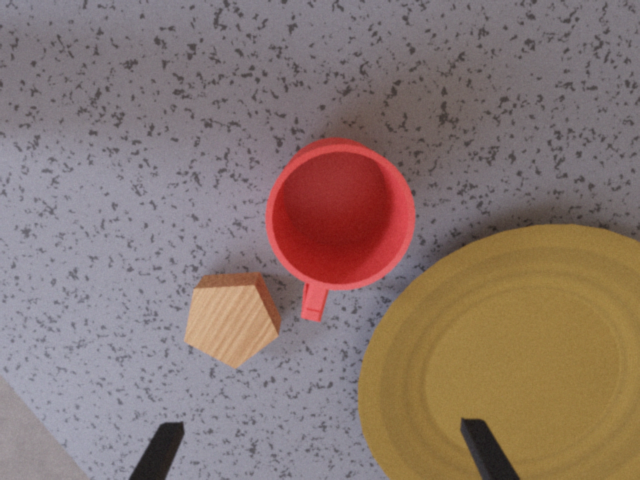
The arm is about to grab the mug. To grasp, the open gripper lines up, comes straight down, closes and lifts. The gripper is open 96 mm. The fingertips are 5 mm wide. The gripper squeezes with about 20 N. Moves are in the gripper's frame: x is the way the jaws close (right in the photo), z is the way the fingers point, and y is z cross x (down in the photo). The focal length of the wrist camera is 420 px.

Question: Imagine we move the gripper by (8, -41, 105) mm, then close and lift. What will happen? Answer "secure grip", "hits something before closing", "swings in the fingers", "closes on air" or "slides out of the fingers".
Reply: secure grip

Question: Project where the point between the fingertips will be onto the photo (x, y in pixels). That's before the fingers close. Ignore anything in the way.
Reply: (334, 231)

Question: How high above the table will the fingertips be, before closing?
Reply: 72 mm

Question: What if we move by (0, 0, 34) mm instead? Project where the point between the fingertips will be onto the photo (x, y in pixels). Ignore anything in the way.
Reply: (321, 368)

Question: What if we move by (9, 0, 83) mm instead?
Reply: (337, 316)

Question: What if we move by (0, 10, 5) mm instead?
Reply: (322, 437)

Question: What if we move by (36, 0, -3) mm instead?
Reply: (426, 429)

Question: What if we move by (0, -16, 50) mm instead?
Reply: (321, 317)

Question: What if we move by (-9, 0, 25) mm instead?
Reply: (300, 381)

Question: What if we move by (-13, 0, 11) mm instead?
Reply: (286, 405)
